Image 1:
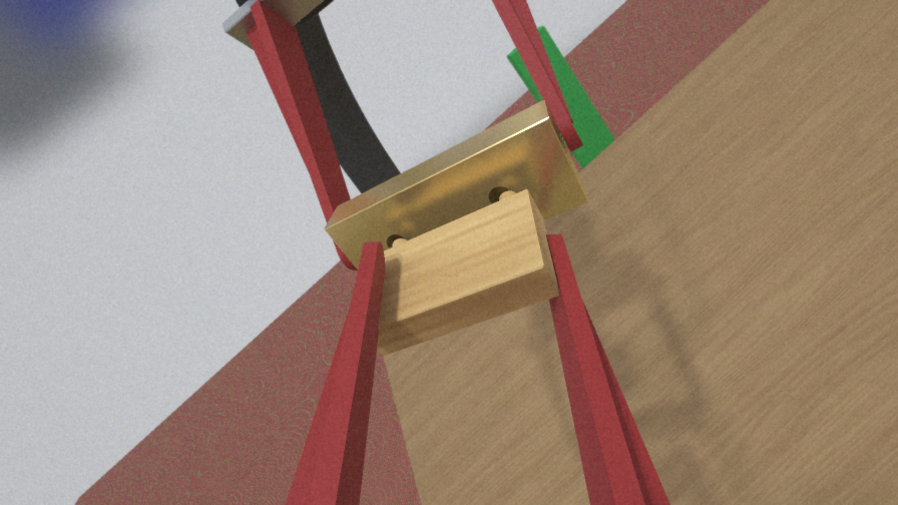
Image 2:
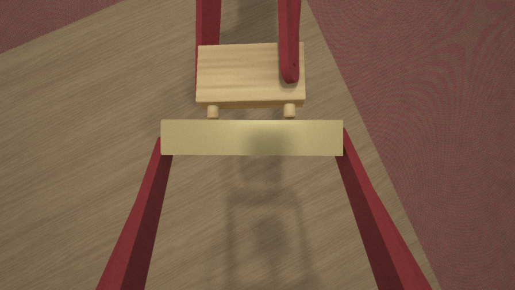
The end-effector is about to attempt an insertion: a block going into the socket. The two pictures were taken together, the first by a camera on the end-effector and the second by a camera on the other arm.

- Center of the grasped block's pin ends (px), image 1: (452, 221)
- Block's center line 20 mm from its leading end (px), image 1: (453, 266)
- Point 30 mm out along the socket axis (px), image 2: (256, 63)
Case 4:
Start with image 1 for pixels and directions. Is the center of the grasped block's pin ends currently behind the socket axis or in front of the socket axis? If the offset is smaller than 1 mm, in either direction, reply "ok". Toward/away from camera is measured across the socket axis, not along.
In front
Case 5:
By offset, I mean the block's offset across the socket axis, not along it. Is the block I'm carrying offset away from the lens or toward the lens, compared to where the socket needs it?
It's offset toward the lens.
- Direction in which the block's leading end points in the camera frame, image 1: [0.00, -0.69, 0.72]
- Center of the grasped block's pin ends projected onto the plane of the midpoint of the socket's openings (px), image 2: (250, 122)
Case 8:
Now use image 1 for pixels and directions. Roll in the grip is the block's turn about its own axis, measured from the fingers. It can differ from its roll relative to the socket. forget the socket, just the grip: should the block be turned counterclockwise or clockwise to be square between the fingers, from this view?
clockwise
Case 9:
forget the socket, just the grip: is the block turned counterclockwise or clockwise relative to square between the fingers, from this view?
counterclockwise
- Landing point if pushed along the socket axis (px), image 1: (453, 218)
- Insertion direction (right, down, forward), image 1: [0.10, -0.58, 0.81]
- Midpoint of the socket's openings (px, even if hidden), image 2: (256, 122)
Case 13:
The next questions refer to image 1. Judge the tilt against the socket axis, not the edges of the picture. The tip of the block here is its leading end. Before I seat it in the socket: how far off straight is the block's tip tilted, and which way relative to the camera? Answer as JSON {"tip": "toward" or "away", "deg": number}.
{"tip": "toward", "deg": 8}
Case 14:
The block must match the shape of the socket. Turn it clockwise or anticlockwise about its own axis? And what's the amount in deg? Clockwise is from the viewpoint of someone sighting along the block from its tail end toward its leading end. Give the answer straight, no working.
1° anticlockwise
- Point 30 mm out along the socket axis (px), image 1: (434, 277)
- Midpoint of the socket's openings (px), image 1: (445, 220)
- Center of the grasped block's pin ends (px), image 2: (250, 118)
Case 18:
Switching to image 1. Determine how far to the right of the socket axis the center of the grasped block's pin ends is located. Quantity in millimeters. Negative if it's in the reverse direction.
2.3
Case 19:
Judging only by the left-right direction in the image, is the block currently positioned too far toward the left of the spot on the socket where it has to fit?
No
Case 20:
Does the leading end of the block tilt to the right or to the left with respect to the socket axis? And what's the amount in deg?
7° left
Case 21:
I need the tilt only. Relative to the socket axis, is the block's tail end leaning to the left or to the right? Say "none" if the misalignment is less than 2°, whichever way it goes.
Right
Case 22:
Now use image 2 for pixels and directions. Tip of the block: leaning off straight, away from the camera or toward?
Toward
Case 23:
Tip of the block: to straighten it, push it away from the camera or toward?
Away
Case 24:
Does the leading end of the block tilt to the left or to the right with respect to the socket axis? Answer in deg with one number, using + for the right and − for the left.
0
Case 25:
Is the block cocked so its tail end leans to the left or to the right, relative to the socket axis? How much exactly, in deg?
0°
